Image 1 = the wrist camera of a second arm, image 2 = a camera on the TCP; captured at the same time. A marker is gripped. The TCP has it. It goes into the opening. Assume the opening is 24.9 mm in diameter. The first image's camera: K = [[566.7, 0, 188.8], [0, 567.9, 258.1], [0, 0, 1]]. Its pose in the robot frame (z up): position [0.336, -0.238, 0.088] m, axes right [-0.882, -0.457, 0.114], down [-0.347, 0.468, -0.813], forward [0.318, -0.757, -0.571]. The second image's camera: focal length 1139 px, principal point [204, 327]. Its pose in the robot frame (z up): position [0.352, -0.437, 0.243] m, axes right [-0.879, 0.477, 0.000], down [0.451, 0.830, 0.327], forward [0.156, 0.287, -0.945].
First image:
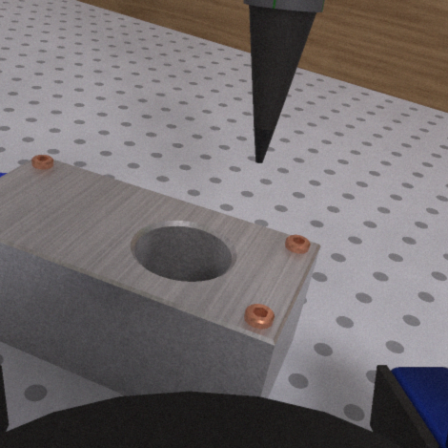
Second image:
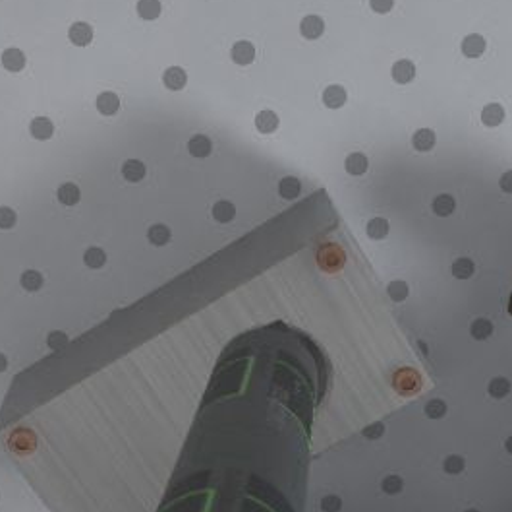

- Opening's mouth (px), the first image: [184, 248]
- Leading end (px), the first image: [259, 162]
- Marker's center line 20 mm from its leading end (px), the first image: [271, 80]
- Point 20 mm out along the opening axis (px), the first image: [193, 177]
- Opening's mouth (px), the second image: [272, 380]
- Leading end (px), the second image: [279, 323]
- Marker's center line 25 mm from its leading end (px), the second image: [270, 360]
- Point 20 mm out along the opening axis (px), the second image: [277, 416]
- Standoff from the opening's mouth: 20.4 mm
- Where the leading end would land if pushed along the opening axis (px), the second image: [273, 292]
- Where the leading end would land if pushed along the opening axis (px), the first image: [245, 230]

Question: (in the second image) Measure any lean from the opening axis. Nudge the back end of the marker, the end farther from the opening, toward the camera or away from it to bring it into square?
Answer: Away from it

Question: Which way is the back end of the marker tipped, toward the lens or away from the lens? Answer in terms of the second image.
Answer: Toward the lens

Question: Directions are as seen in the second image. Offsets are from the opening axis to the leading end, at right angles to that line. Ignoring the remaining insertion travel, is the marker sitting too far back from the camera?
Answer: No.

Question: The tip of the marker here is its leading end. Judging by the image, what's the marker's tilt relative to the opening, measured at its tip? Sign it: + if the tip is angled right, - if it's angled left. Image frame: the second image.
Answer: 7°

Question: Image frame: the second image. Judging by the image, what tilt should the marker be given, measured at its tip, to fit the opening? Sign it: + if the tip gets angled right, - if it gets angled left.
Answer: -7°

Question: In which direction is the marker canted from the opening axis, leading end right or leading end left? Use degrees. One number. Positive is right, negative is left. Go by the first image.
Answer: 2

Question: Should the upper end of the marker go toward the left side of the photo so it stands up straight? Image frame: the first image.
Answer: No
